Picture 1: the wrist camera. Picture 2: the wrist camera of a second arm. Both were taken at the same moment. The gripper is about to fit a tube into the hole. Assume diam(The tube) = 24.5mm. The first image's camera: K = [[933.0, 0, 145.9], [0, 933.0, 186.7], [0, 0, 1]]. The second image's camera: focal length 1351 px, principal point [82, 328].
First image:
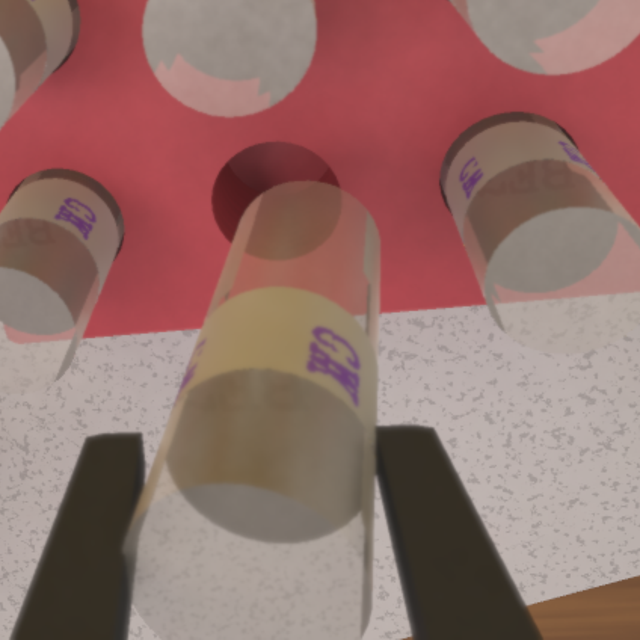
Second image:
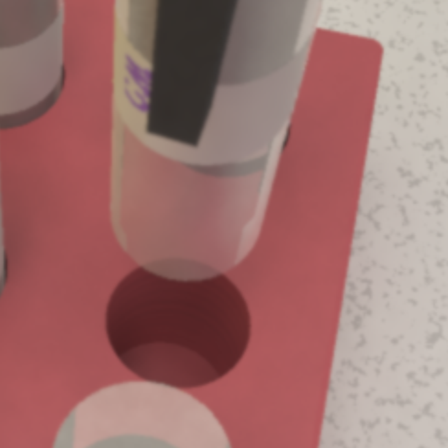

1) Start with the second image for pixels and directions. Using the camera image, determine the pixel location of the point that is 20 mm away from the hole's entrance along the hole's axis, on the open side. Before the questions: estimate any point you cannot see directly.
[189, 266]
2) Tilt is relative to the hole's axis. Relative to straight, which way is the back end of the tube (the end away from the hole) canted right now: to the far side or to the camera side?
Camera side
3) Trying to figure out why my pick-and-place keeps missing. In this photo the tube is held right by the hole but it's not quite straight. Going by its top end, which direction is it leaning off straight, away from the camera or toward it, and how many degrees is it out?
Toward the camera, 5.1°
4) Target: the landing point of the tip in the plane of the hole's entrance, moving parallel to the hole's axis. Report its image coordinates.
[172, 288]
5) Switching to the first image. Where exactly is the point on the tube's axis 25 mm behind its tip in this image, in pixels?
[294, 316]
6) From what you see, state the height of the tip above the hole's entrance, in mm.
26
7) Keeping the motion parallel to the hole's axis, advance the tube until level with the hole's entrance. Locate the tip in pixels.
[306, 188]
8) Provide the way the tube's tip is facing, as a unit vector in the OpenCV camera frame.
[0.24, -0.37, 0.90]
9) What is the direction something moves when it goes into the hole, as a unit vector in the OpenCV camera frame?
[0.15, -0.38, 0.91]
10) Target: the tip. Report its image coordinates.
[307, 244]
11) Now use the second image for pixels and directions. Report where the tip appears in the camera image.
[185, 213]
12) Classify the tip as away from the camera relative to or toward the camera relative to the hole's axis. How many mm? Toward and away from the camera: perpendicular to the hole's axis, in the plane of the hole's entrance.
6 mm away
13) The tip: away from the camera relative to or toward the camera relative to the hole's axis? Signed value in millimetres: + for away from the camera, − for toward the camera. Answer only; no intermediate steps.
+6
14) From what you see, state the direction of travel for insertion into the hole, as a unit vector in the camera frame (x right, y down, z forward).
[-0.03, 0.45, 0.89]
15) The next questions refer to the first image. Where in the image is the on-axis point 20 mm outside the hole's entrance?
[273, 246]
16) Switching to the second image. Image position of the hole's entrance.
[178, 321]
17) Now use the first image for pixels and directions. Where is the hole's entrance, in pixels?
[276, 202]
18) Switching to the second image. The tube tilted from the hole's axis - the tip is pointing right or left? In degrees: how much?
1.0 deg right
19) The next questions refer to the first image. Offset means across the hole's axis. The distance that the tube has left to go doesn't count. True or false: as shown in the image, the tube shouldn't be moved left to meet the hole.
False
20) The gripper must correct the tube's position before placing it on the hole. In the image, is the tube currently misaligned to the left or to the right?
To the right
